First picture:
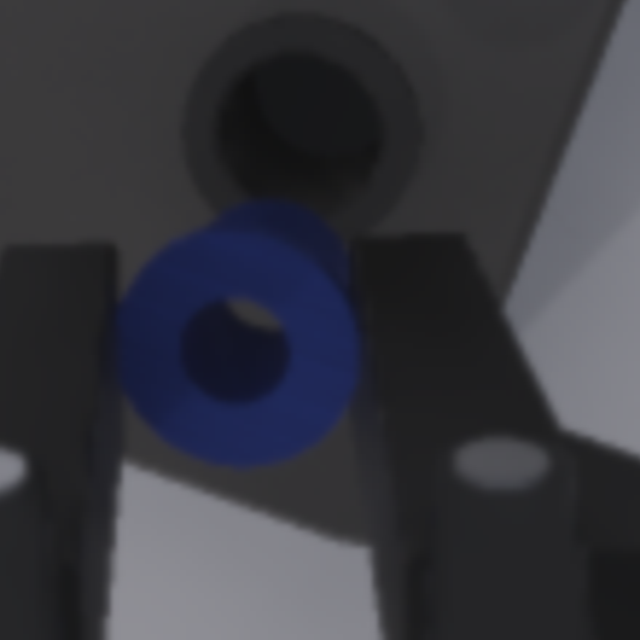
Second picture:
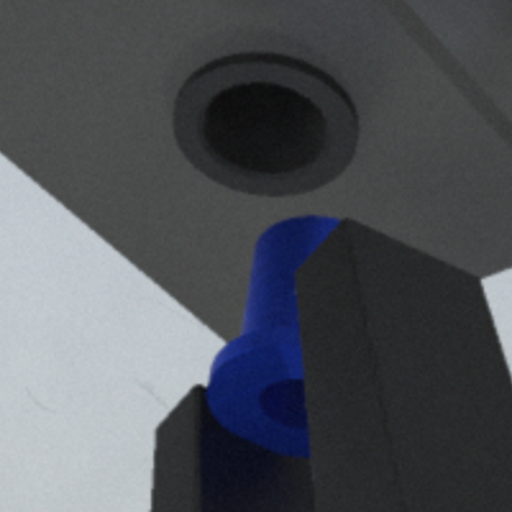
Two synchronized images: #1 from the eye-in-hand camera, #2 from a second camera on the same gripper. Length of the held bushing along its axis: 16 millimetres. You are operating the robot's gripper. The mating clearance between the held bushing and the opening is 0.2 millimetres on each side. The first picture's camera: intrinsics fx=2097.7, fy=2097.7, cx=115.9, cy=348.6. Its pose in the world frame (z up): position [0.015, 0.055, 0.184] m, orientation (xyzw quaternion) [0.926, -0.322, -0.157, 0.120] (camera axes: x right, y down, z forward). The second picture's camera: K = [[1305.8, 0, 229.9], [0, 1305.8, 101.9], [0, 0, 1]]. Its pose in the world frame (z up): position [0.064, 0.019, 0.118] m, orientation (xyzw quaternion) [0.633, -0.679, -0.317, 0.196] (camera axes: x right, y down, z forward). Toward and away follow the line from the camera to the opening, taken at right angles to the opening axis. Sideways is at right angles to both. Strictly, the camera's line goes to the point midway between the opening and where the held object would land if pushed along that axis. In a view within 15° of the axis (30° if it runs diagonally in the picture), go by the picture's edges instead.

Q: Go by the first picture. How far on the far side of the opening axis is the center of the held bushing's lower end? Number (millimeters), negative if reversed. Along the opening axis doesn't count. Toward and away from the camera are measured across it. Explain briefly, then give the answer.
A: The first picture: leading end at x=270, y=279, opening at x=298, y=136
The second picture: leading end at x=318, y=259, opening at x=264, y=132
Let g be the gap along the axis, d the offset away from the first picture's camera, and s the offset to the right in the first picture
s ≈ 3.2 mm
In the first picture it looks 10.1 mm out along the axis: 0.26 g + 0.96 d - 0.04 s = 10.1
In the second picture it looks 11.0 mm out along the axis: 0.71 g + 0.57 d - 0.42 s = 11.0
Solving: g = 11.3 mm, d = 7.6 mm
=> +7.6
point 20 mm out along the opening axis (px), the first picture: x=259, y=203
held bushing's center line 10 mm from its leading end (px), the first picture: x=249, y=321
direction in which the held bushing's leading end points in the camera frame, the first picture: [0.21, -0.32, 0.92]
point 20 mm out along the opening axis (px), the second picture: x=238, y=289
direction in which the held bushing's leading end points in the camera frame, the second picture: [0.14, -0.68, 0.72]
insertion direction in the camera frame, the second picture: [0.14, -0.68, 0.72]
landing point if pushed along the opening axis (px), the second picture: x=328, y=172
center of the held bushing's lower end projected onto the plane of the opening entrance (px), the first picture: x=291, y=237
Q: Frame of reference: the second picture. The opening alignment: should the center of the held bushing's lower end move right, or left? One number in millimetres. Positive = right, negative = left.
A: -6.9
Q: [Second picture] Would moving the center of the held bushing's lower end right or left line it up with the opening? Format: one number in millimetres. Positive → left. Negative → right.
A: +6.9
